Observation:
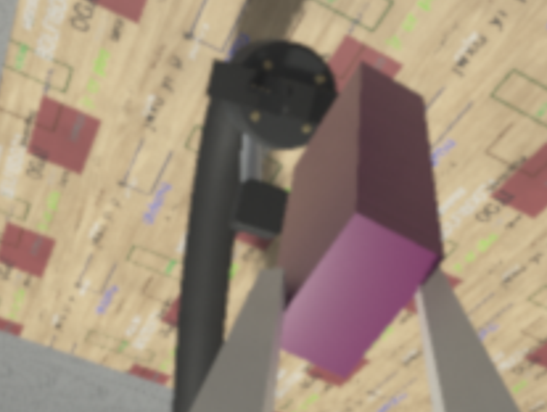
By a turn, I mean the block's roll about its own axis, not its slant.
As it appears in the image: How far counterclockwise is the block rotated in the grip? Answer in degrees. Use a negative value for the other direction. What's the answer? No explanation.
-32
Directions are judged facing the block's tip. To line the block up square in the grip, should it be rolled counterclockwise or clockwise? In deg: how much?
clockwise, 32°
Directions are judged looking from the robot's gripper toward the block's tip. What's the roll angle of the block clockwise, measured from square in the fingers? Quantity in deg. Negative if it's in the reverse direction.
32
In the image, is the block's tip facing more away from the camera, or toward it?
away
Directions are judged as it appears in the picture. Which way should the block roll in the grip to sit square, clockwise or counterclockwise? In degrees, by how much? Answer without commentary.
counterclockwise, 32°
